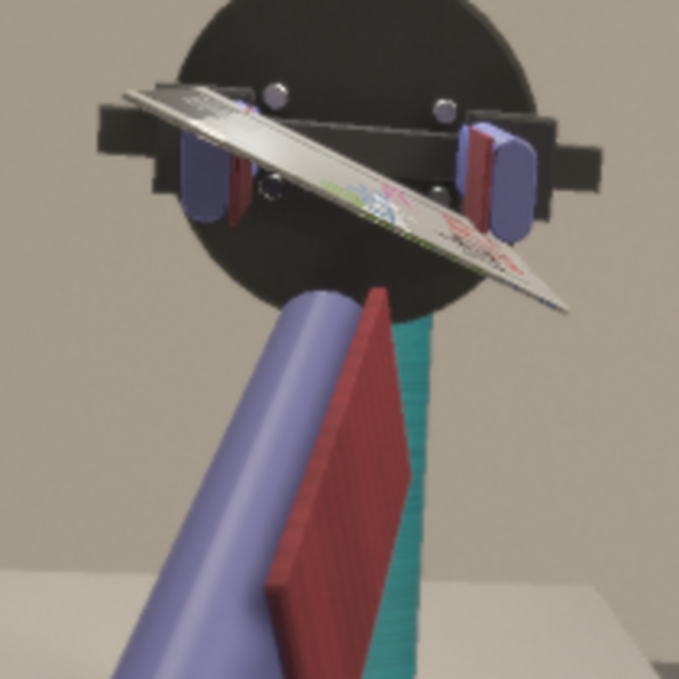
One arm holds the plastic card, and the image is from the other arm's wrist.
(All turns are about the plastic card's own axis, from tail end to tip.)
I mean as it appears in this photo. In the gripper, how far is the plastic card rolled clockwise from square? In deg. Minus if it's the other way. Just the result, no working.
22
